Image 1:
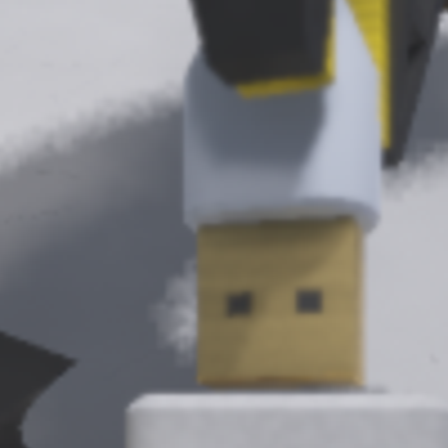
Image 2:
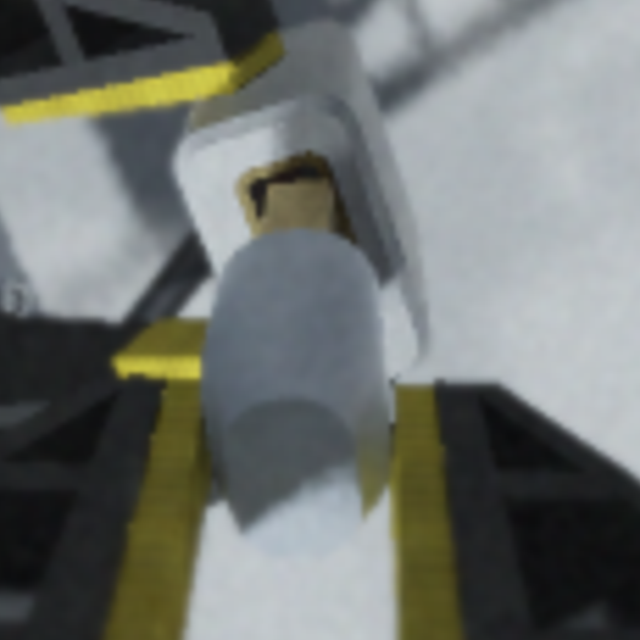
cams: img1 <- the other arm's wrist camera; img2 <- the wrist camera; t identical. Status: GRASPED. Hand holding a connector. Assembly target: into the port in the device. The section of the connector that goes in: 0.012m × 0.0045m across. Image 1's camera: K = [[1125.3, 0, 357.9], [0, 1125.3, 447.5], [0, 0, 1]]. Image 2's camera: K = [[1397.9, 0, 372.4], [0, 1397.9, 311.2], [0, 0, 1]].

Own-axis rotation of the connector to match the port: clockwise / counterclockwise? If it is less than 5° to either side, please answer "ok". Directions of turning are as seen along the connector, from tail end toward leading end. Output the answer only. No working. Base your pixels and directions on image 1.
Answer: counterclockwise
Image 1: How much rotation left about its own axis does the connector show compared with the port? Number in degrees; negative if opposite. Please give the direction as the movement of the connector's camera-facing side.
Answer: +12
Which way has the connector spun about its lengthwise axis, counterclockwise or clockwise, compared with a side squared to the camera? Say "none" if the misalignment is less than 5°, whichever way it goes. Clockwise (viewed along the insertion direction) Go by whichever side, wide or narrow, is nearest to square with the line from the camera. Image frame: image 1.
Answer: clockwise
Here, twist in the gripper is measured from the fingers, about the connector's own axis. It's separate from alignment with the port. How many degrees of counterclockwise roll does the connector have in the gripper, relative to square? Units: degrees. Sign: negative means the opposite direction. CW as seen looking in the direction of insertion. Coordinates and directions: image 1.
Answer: +7
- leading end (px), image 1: (281, 384)
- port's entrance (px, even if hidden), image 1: (282, 406)
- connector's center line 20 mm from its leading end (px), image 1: (282, 124)
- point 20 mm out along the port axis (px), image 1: (283, 145)
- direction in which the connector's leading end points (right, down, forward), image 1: [0.00, 1.00, -0.10]
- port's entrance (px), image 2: (309, 251)
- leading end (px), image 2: (308, 259)
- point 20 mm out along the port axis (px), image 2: (301, 382)
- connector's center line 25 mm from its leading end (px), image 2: (296, 438)
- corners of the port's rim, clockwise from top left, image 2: (244, 183), (315, 160), (371, 317), (304, 337)
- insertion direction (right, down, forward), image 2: [-0.02, -0.43, 0.90]
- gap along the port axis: 1.6 mm
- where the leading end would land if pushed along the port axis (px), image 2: (309, 250)
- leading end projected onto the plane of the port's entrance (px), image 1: (281, 406)
